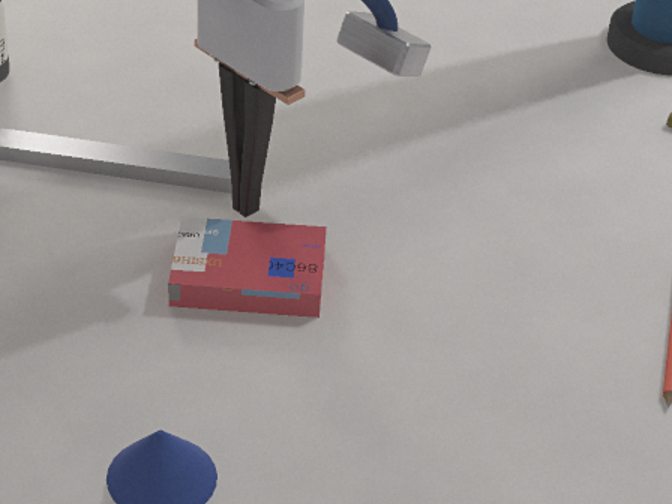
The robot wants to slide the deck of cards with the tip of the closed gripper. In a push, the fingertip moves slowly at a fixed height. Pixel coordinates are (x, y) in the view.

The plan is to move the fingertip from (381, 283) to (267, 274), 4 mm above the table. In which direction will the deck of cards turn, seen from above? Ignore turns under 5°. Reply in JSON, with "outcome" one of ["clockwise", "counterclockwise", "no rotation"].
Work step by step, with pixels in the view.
In the view, it goes mostly left.
The center of mass is at (248, 265). Projected to the push's height, it's at (248, 272).
The push's line passes through the center of mass.
Pushing left, through the center of mass, slides it with almost no turn.
Answer: {"outcome": "no rotation"}
